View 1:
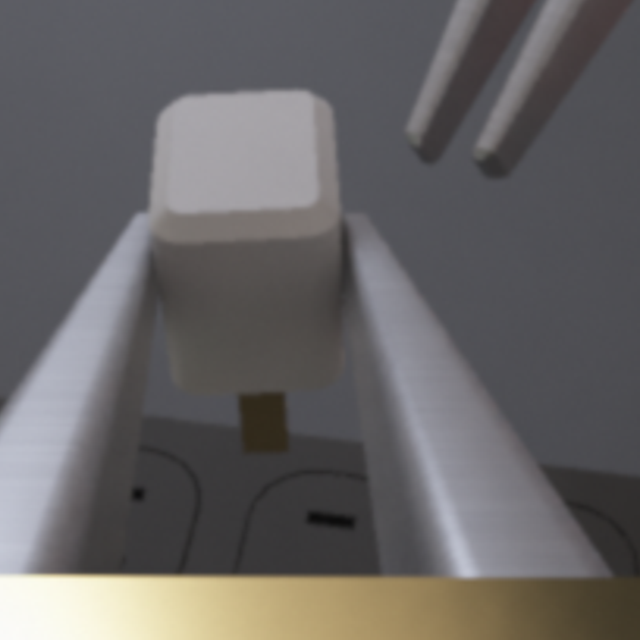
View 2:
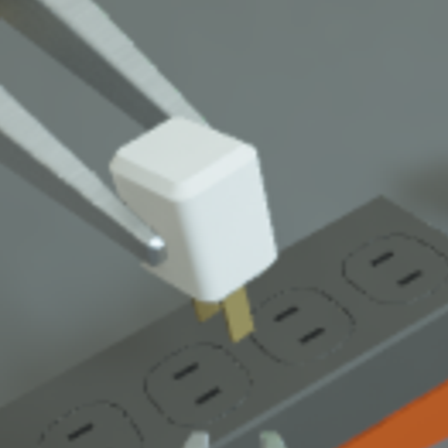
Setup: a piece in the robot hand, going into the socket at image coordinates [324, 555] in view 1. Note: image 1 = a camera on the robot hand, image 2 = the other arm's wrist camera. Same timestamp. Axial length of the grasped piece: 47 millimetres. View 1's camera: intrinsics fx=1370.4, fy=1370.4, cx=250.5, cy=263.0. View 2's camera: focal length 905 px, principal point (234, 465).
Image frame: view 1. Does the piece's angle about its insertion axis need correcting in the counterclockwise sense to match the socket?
No.
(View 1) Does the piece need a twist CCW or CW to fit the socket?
It needs a 10.7° twist CW.
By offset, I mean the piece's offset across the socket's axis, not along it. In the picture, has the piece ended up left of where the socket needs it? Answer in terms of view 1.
Yes
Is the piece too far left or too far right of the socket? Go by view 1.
left
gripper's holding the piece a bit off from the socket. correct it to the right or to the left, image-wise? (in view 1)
to the right
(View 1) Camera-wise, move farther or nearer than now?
Nearer
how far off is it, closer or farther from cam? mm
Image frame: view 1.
farther, 10 mm
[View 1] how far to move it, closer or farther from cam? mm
closer, 10 mm
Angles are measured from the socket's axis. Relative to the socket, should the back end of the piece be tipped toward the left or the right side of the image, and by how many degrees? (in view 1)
Toward the right side, 2.0 degrees
